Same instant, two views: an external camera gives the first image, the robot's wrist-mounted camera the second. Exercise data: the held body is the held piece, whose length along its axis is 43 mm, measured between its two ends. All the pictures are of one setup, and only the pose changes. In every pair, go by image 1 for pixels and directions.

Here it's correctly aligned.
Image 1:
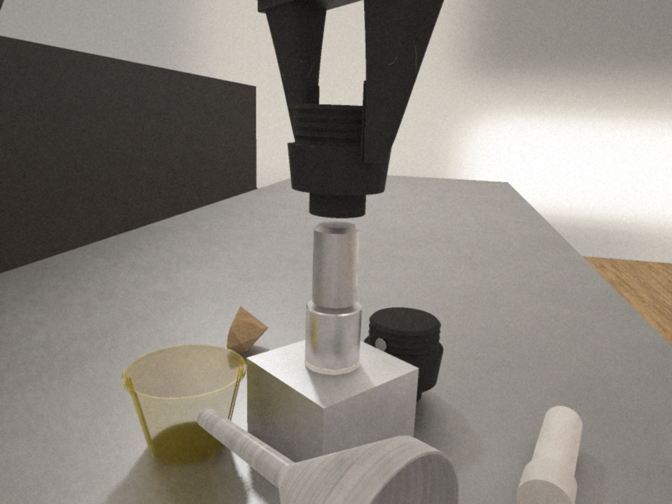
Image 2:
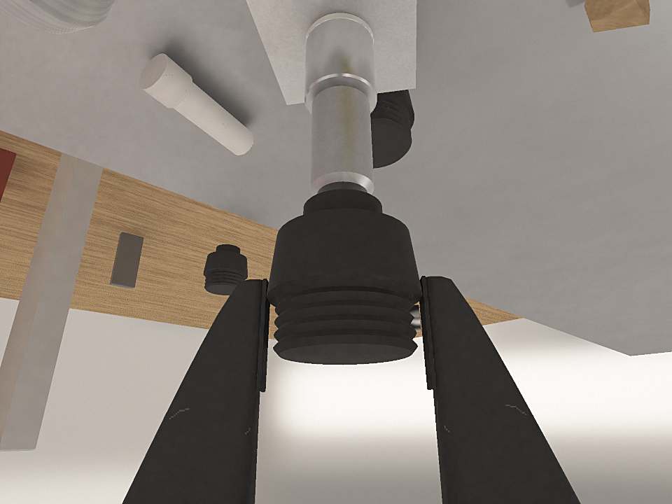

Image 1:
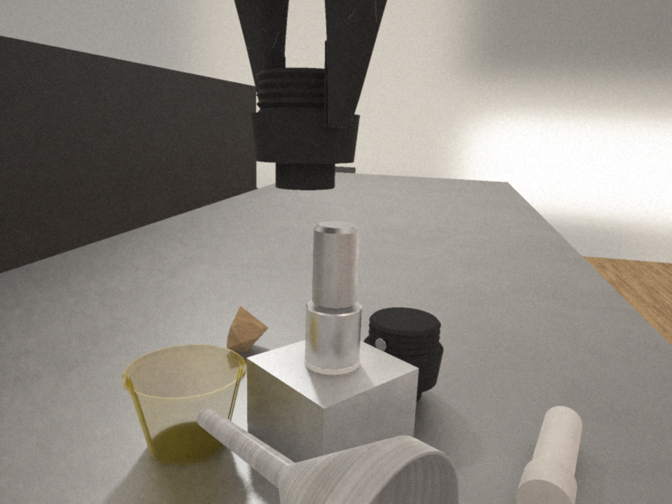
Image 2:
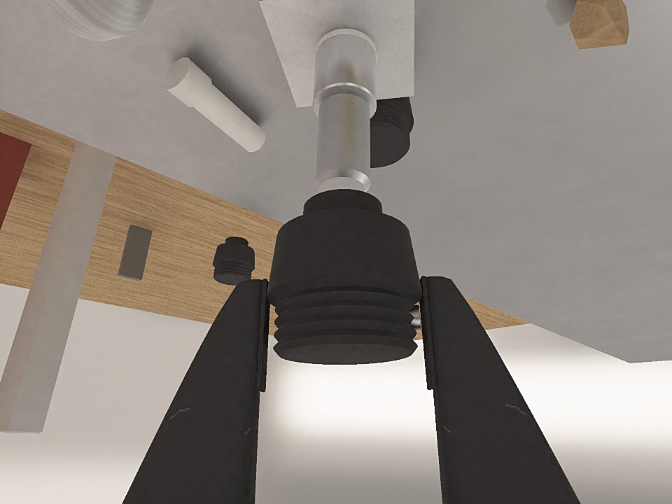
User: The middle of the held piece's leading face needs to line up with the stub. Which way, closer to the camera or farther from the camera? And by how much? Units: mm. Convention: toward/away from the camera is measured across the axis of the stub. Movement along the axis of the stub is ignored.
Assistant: farther, 8 mm

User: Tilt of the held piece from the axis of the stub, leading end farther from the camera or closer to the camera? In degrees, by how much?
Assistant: closer, 2°

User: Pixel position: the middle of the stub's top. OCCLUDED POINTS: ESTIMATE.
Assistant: [336, 224]

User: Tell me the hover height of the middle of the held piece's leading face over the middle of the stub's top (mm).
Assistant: 16 mm

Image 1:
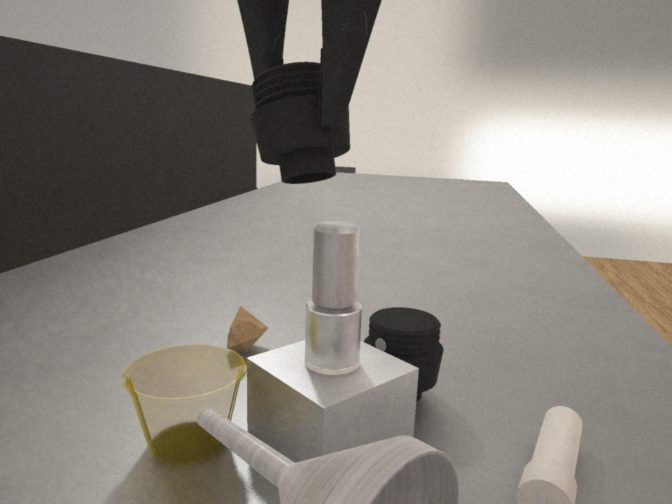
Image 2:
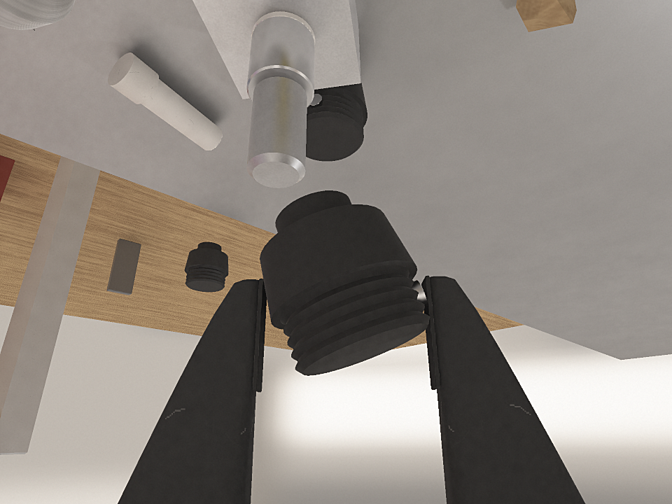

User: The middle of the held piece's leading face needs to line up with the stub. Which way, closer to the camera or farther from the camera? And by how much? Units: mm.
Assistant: closer, 8 mm

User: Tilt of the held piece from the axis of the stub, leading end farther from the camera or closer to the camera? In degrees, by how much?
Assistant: closer, 17°

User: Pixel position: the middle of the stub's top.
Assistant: [336, 224]

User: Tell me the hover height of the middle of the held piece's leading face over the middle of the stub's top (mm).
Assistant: 18 mm

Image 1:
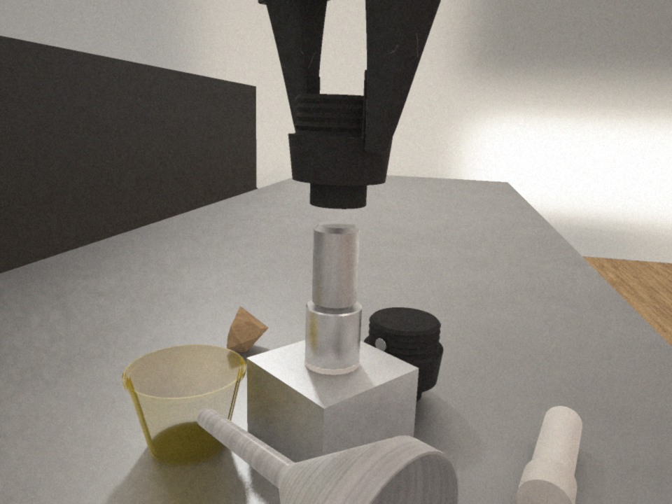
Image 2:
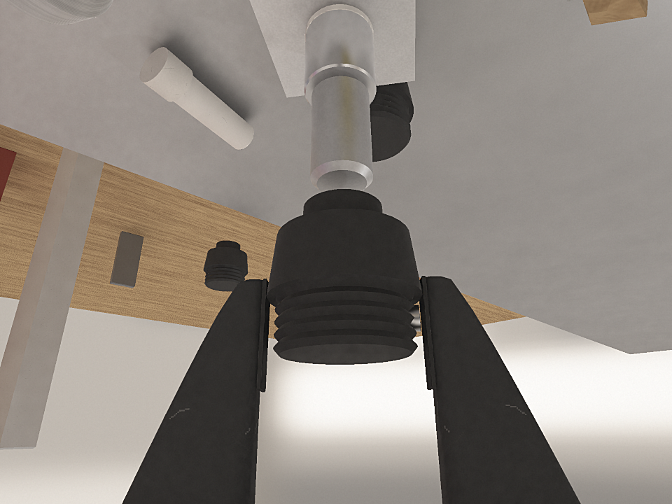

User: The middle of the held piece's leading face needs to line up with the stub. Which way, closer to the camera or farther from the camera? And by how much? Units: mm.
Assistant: 0 mm

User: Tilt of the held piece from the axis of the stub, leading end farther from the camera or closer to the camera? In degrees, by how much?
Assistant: 0°

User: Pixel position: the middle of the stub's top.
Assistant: [336, 224]

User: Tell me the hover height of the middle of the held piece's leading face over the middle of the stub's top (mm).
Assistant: 8 mm

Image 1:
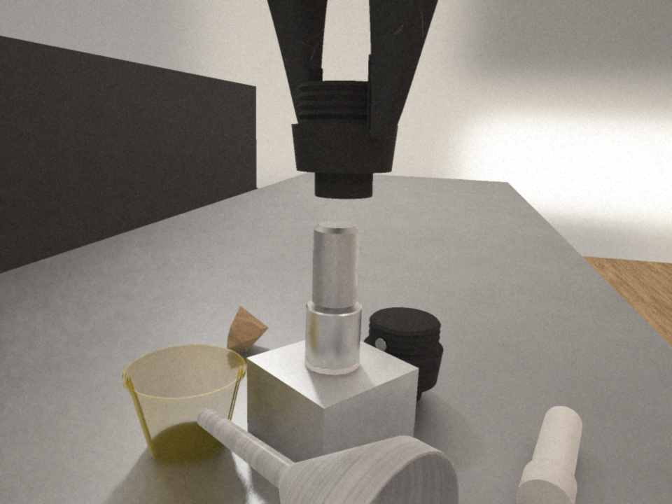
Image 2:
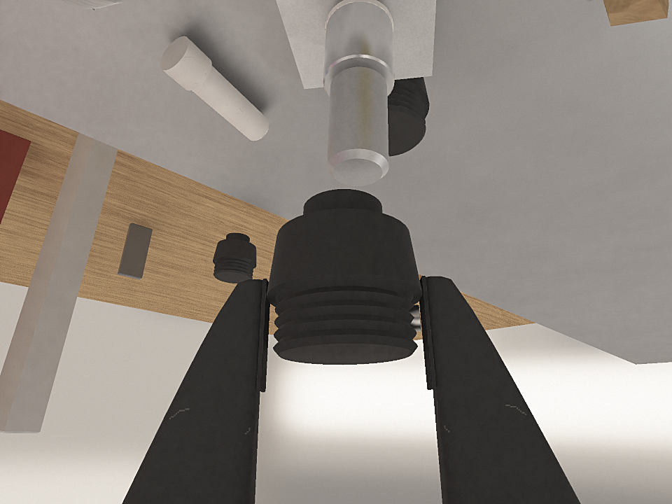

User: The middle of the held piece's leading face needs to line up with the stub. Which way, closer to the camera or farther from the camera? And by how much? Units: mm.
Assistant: farther, 4 mm

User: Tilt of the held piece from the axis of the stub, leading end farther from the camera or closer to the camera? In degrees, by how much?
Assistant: closer, 2°

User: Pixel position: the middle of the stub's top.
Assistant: [336, 224]

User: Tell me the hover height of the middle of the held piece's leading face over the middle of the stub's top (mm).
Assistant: 13 mm

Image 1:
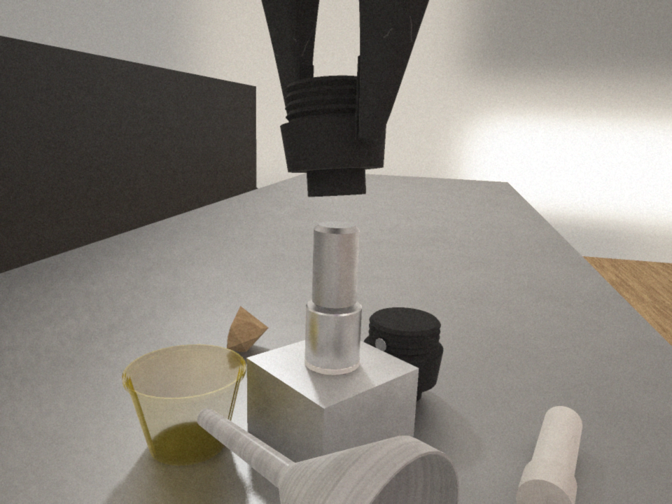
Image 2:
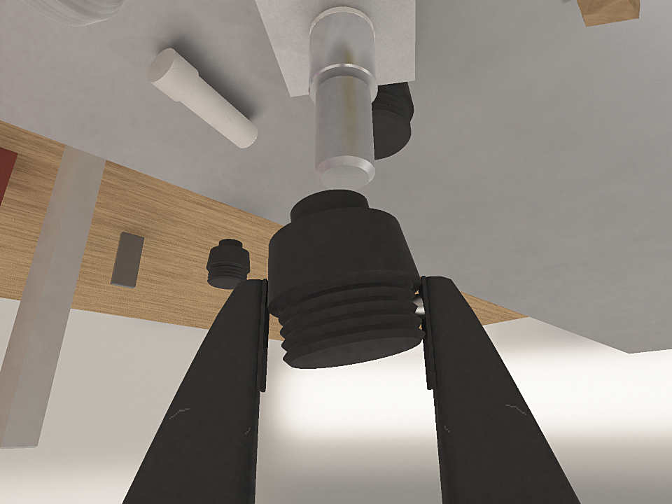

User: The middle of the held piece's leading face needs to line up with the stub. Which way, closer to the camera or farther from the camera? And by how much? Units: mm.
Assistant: farther, 6 mm

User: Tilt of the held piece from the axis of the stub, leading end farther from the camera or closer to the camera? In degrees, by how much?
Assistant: closer, 7°

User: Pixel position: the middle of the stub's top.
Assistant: [336, 224]

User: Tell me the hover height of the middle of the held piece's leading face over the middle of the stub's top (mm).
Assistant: 13 mm
